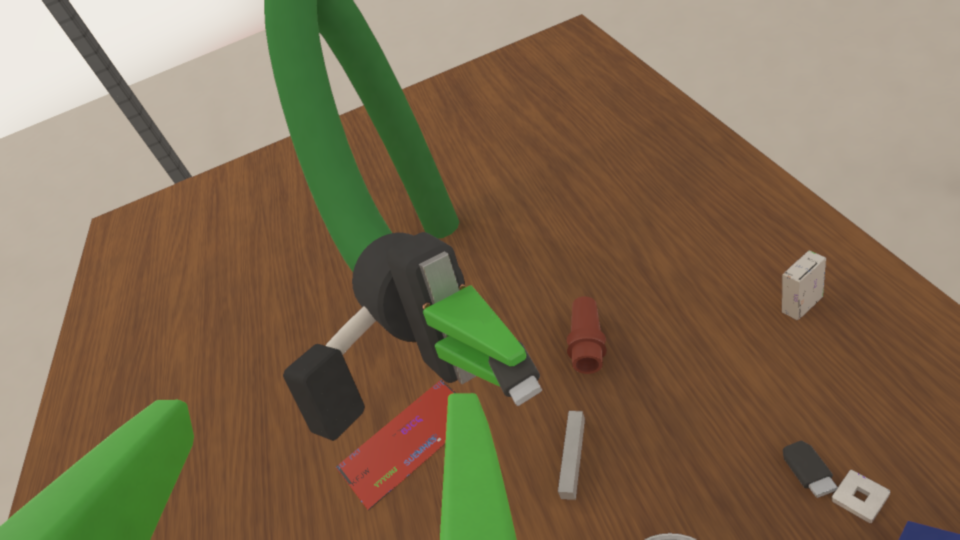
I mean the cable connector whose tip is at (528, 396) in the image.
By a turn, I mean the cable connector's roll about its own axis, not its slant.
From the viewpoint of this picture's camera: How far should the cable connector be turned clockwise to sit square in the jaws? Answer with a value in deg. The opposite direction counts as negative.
16.2
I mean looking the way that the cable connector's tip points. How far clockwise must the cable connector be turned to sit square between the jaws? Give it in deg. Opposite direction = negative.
-16.2
